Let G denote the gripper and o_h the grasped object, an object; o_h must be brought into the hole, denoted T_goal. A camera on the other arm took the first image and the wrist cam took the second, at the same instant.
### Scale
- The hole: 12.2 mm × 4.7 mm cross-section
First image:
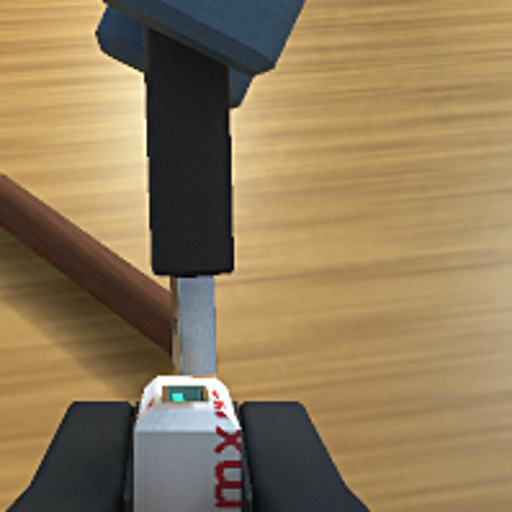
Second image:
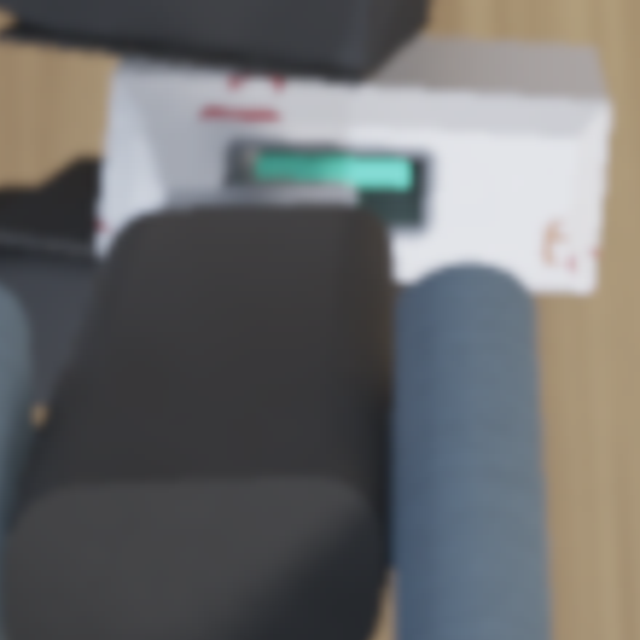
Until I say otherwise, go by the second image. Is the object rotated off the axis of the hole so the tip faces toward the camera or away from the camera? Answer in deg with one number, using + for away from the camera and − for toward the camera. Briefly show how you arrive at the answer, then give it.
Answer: If it were straight, the object would be seen about 18° from end-on
It's seen about 16° from end-on
Its rear end leans 18 - 16 = 2° toward the camera, so its tip points away from the camera
Final answer: 2
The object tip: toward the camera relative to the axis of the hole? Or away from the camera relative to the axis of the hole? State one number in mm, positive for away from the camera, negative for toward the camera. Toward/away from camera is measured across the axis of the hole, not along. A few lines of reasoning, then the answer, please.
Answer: The second image: tip at (261, 221), hole at (330, 188)
The first image: tip at (193, 368), hole at (185, 393)
Let g be the gap along the axis, d the offset away from the second image's camera, and s the offset to the right in the second image
s ≈ -4.0 mm
In the second image it looks 2.3 mm out along the axis: 0.3 g + 0.95 d + 0.03 s = 2.3
In the first image it looks 3.1 mm out along the axis: 0.99 g - 0.01 d + 0.17 s = 3.1
Solving: g = 3.8 mm, d = 1.3 mm
Final answer: 1.3
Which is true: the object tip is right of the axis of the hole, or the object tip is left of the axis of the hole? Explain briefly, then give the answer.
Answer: Tip at (261, 221), hole at (330, 188)
Gap along the axis ≈ 3.8 mm
Pushed straight in, it lands at (265, 201)
Its miss has a component of 62.5 px left
Scale that way ≈ 15.83 px/mm
Offset = 62.5 / 15.83 = 3.9 mm
Final answer: left
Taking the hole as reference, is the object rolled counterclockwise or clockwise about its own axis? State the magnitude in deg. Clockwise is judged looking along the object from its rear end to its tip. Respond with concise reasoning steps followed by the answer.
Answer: Across its tip, its midline runs from (163, 224) to (359, 218)
Matched to the hole, that would run from (164, 215) to (358, 226)
So it's rolled about 5° counterclockwise
Final answer: counterclockwise, 5 degrees
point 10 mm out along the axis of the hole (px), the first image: (185, 317)
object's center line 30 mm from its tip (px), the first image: (186, 127)
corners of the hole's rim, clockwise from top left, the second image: (236, 146), (429, 157), (423, 230), (230, 219)
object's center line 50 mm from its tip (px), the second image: (201, 550)
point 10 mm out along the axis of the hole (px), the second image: (325, 239)
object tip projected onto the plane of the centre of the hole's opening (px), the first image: (193, 398)
